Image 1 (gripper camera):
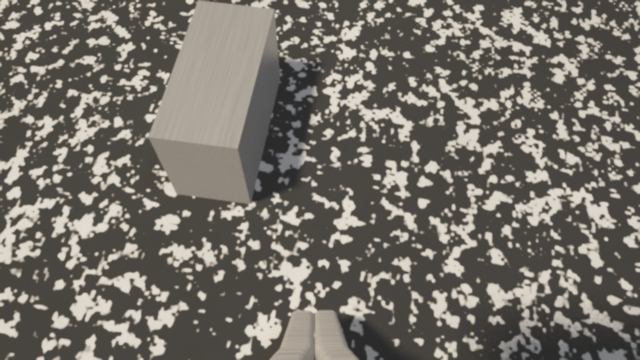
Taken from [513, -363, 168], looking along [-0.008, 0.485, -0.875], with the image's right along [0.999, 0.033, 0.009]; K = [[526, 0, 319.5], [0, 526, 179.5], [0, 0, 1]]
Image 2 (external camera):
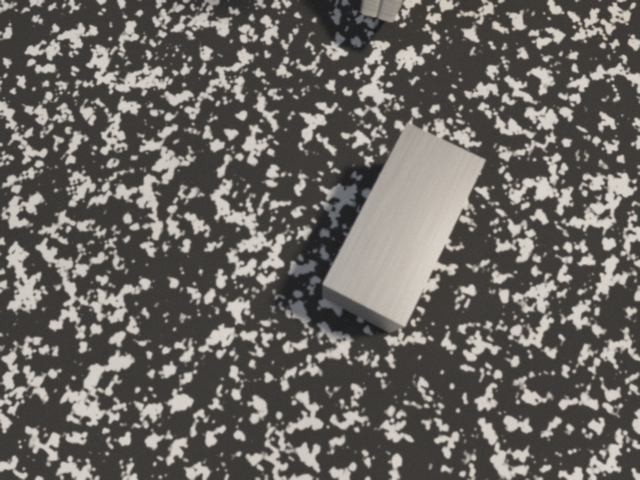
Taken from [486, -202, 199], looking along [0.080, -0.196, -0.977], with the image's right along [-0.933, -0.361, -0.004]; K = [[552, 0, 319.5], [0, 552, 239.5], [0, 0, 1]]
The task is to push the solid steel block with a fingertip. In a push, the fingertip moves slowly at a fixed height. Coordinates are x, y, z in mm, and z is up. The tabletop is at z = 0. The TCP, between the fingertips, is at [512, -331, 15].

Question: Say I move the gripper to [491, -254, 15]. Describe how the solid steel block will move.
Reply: It slides along with almost no turn.

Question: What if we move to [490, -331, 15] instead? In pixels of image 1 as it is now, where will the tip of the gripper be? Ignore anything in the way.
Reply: [237, 340]
